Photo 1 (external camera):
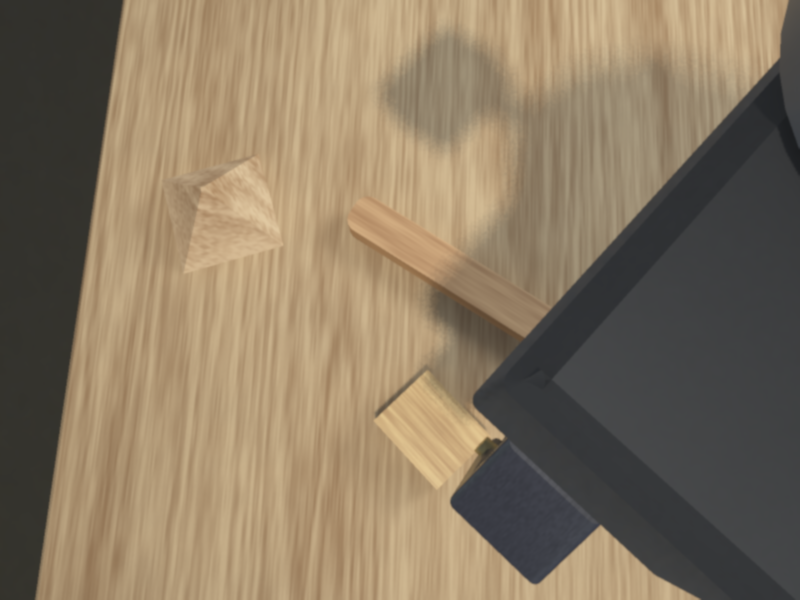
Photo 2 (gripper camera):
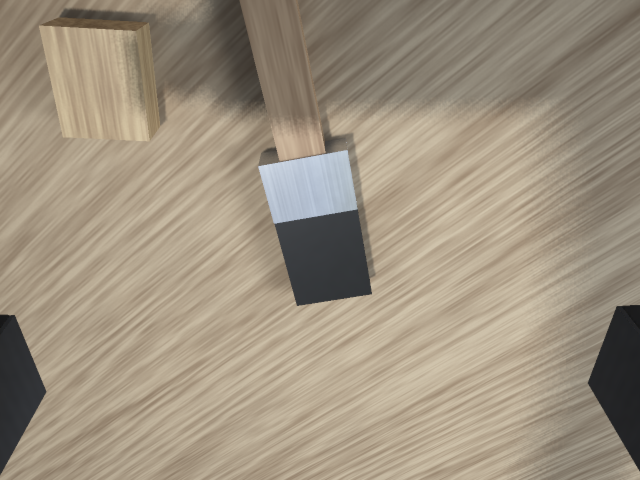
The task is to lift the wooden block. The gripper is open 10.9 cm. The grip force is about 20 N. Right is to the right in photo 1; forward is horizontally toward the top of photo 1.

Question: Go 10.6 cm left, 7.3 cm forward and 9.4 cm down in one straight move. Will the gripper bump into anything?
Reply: No.
